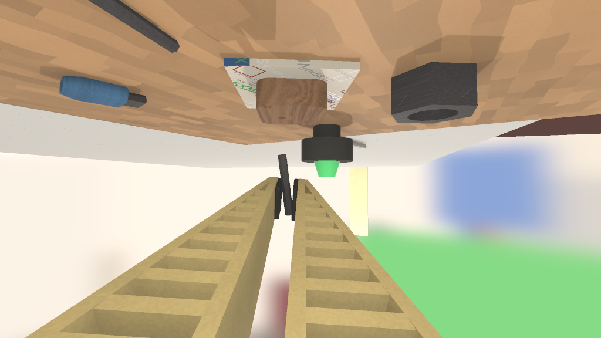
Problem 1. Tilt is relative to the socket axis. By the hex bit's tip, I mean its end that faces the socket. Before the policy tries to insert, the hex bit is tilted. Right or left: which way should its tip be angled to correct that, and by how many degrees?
Right, 7.6 degrees
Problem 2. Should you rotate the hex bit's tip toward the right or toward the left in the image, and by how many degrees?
Toward the right, 7.6°
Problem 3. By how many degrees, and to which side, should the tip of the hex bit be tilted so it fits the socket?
7.6° to the right
